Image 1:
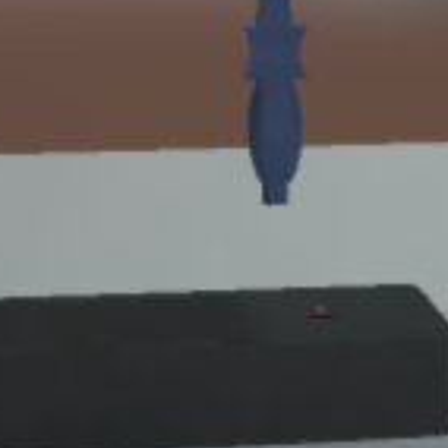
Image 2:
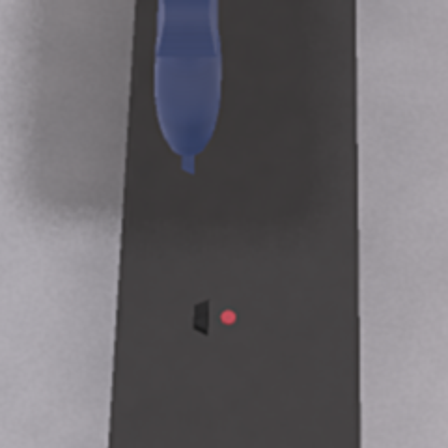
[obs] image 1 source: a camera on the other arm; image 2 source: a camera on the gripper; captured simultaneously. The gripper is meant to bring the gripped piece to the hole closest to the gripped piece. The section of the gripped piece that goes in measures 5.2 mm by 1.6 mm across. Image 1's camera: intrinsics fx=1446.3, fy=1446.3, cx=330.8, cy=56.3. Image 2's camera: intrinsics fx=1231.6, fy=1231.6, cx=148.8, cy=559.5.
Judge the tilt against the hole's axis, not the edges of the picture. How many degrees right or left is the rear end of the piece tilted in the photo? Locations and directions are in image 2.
2° left.
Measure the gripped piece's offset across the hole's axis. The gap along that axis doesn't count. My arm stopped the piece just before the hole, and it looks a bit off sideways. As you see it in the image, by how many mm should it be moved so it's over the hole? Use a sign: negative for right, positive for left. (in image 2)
-3 mm
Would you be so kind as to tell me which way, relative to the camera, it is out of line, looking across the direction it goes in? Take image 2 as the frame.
Away from the camera
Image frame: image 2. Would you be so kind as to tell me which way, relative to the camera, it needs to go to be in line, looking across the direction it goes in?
Toward the camera
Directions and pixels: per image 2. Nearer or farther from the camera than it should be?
farther
